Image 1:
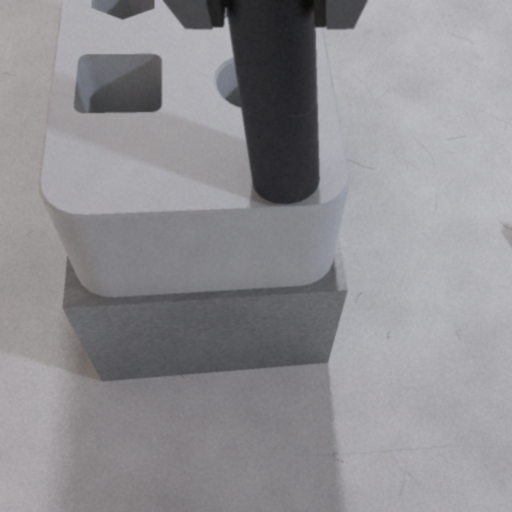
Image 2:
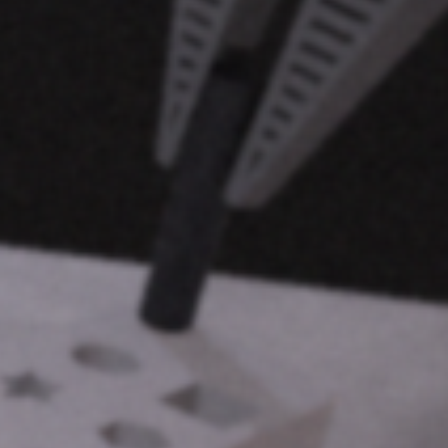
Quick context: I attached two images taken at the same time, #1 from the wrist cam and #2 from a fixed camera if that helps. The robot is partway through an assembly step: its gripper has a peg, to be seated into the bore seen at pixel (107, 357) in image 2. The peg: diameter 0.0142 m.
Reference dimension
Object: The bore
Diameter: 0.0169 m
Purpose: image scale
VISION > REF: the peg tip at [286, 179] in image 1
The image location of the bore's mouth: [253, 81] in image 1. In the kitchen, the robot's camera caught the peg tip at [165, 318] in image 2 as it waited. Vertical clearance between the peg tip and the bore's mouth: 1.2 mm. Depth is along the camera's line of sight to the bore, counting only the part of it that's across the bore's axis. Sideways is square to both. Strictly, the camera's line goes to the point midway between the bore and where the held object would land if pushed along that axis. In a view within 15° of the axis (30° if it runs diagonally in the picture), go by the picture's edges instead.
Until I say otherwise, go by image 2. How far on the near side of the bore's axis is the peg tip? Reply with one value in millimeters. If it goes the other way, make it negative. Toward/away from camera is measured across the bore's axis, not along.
-28.4

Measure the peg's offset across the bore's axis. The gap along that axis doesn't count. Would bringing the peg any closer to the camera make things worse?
No

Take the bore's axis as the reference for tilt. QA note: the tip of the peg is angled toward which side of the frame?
Left

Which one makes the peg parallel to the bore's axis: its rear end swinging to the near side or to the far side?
Far side

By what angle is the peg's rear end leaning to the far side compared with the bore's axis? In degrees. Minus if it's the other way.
-8.0
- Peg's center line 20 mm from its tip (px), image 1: [279, 102]
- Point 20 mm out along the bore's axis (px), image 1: [253, 7]
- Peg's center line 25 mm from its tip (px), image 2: [190, 234]
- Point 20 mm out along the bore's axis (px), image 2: [124, 283]
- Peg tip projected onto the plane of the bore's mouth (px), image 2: [164, 322]
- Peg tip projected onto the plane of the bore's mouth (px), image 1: [285, 182]
